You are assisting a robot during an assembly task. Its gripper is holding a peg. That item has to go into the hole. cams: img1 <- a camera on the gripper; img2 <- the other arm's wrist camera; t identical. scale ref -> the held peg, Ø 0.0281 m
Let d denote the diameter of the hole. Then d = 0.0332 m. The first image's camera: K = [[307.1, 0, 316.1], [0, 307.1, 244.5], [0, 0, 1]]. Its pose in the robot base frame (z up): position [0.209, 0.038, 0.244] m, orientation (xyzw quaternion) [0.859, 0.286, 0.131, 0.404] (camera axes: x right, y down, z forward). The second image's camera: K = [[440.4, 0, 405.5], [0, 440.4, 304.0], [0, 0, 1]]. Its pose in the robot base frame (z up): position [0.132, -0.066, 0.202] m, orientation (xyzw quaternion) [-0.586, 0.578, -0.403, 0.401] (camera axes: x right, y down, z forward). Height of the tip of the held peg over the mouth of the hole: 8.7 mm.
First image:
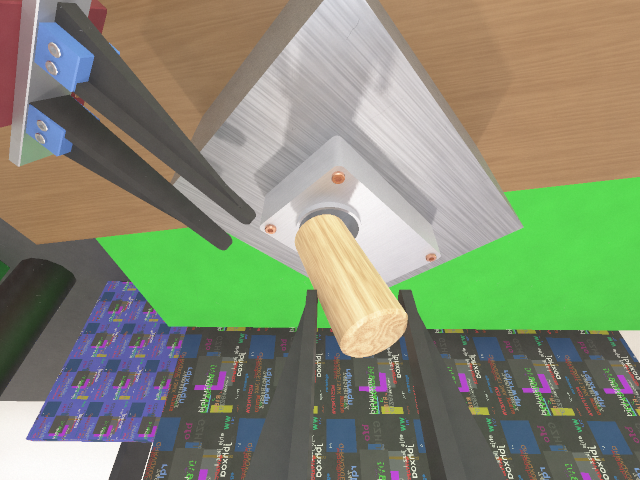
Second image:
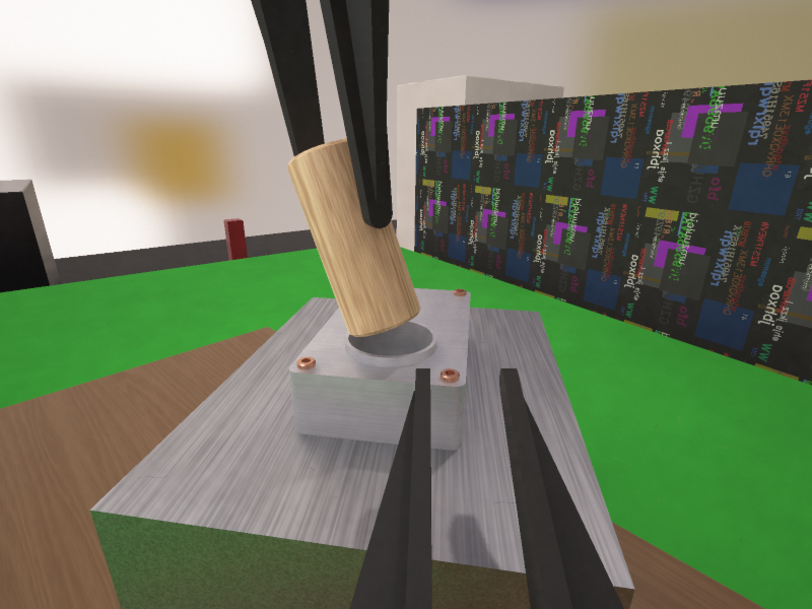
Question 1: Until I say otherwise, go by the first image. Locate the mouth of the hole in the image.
[328, 230]
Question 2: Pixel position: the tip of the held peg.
[319, 235]
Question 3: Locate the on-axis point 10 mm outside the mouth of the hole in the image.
[329, 244]
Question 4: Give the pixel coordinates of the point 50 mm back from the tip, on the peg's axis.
[360, 308]
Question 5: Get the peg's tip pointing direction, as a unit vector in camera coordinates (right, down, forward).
[-0.32, -0.61, 0.72]
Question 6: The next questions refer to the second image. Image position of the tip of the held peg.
[385, 323]
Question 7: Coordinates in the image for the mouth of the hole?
[390, 336]
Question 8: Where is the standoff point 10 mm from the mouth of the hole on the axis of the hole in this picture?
[390, 312]
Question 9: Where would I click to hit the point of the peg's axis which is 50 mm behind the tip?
[338, 191]
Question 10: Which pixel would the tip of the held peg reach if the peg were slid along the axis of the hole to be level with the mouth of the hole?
[386, 344]
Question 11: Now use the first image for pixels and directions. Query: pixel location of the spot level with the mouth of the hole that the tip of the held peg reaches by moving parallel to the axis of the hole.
[319, 223]
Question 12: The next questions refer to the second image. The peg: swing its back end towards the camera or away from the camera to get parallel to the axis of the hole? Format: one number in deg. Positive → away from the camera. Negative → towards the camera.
-11
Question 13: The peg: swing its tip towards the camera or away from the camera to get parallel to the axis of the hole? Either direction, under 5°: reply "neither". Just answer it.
Away
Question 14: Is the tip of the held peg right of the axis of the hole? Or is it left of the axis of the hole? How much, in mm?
Left, 2 mm
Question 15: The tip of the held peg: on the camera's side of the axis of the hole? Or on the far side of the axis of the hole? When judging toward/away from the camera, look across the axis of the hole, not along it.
Camera's side
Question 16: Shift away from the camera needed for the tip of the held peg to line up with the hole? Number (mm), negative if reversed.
7
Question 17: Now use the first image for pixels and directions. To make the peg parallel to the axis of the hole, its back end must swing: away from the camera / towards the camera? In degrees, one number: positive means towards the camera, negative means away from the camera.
-10
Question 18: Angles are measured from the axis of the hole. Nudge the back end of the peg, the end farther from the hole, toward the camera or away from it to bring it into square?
Away from it
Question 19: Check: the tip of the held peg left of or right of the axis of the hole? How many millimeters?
Left, 5 mm
